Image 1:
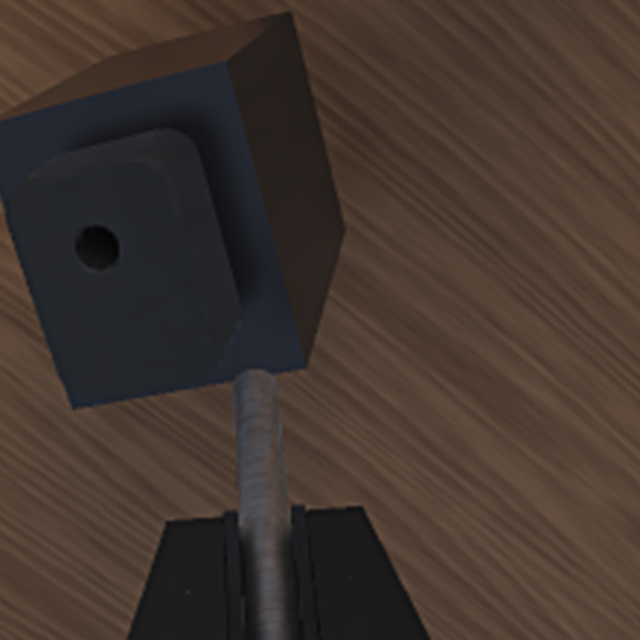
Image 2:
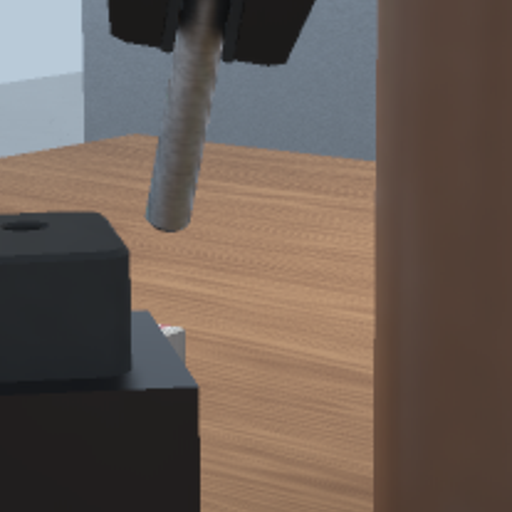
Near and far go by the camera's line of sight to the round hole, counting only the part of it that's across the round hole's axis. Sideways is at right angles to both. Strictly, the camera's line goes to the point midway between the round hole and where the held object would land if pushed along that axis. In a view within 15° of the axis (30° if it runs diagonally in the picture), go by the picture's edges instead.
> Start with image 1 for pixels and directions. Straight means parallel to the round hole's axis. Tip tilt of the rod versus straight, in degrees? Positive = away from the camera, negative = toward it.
-7°

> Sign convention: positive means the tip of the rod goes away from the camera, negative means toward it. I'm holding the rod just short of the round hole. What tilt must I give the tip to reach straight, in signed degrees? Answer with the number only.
7

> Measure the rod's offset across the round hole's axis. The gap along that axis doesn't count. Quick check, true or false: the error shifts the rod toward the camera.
False

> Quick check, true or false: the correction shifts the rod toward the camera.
True

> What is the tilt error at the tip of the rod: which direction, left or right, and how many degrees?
Left, 18°

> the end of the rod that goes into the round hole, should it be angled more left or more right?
right

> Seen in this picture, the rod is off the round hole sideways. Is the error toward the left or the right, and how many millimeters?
Toward the right, 32.5 mm

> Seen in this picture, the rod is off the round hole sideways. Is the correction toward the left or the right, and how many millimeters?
Toward the left, 32.5 mm
